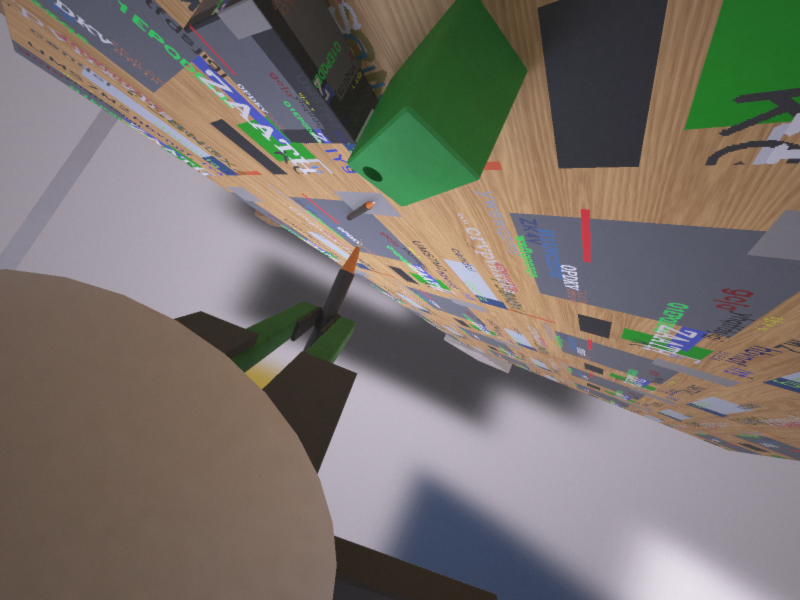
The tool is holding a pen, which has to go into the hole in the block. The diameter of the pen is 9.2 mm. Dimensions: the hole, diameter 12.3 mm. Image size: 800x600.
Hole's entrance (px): (372, 174)
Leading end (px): (361, 239)
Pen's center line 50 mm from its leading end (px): (326, 318)
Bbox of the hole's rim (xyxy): [362, 166, 382, 181]
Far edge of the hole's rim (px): (370, 178)
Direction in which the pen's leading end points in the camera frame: [0.37, -0.92, 0.15]
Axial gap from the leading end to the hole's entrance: 33.0 mm
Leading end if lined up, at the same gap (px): (346, 225)
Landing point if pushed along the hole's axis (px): (385, 192)
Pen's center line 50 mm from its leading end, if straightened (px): (323, 316)
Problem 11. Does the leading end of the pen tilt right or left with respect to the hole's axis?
Left
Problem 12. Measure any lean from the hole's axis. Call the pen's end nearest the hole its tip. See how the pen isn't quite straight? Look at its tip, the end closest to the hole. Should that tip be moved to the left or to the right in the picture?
Right
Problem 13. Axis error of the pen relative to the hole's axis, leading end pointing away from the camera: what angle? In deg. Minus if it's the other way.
+1
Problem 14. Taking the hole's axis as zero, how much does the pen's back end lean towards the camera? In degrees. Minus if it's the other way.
+1
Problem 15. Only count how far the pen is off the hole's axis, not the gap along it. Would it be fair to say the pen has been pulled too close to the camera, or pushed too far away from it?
pushed
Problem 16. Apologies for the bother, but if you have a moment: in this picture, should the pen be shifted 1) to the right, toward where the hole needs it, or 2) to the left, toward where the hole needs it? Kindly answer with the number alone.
2
